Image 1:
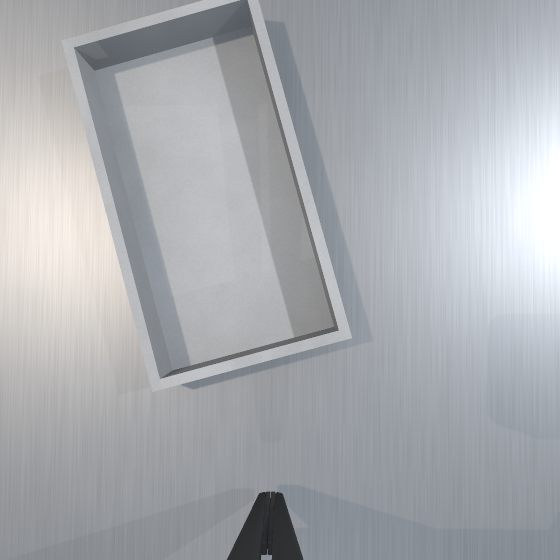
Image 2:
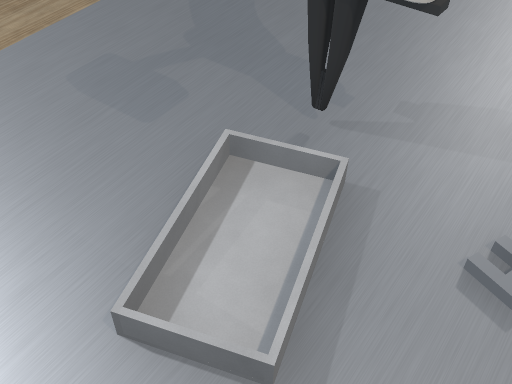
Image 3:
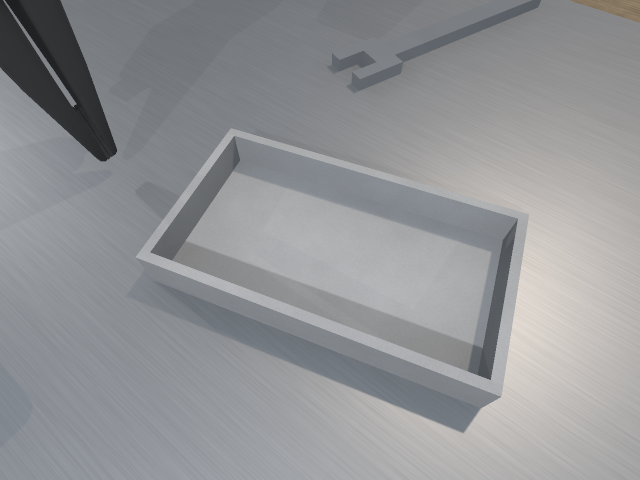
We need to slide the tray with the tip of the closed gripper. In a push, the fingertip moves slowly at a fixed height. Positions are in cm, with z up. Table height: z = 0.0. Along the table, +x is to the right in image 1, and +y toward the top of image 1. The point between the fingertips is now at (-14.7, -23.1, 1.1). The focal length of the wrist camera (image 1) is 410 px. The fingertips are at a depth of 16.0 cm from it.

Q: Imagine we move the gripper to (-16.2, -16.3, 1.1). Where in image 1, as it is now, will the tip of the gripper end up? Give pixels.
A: (234, 321)

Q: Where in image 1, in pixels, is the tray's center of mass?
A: (210, 194)

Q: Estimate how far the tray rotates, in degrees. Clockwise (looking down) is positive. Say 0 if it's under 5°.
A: 0
